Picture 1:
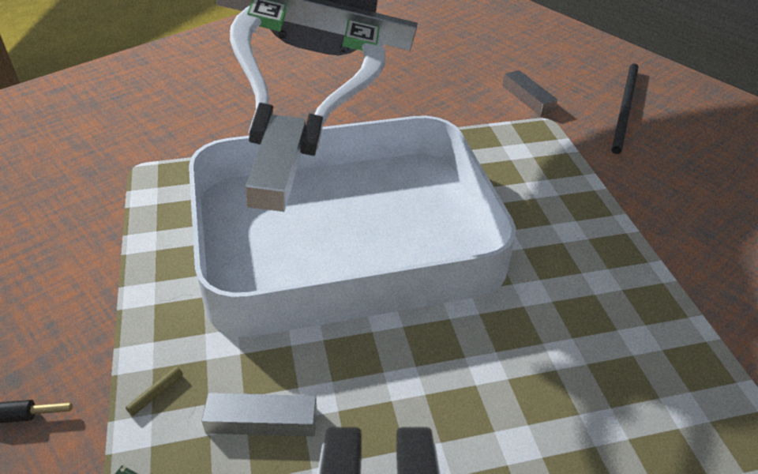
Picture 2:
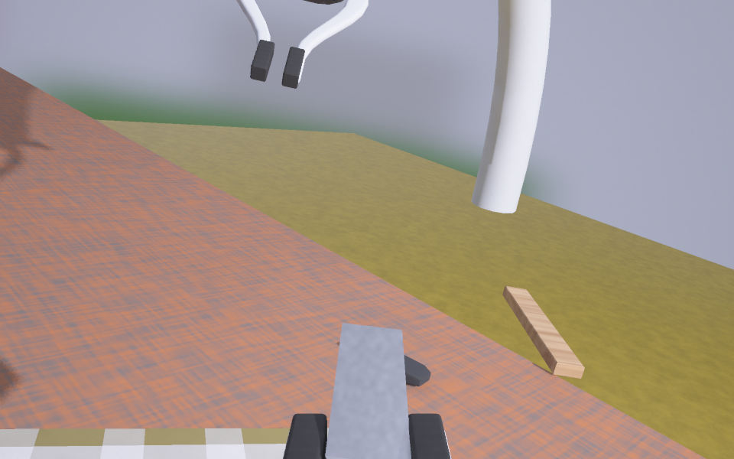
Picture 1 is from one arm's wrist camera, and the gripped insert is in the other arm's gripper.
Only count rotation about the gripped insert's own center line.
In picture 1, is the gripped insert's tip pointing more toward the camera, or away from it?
Toward

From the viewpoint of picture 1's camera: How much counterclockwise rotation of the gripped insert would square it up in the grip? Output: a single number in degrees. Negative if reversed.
-7
